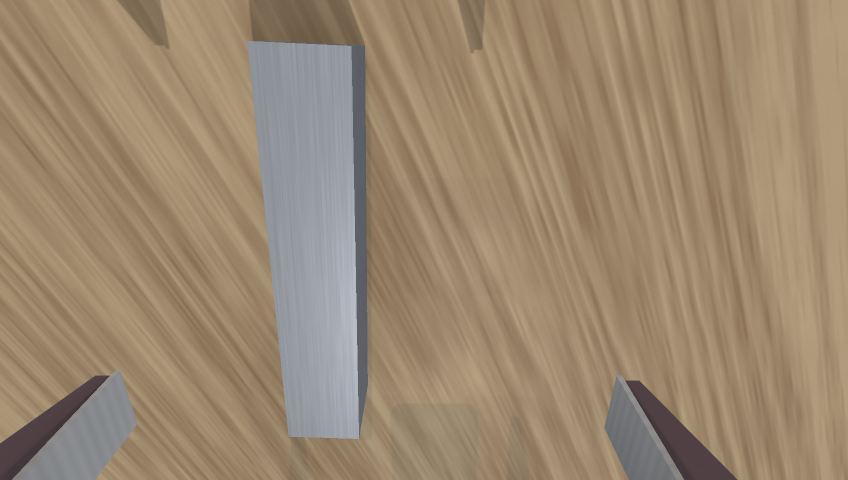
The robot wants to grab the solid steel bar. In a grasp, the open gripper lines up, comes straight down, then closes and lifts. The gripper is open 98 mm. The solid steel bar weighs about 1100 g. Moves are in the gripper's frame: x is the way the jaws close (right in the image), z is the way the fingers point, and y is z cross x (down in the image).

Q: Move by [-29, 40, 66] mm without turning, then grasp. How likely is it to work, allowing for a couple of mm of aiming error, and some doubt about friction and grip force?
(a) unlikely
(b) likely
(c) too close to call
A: c
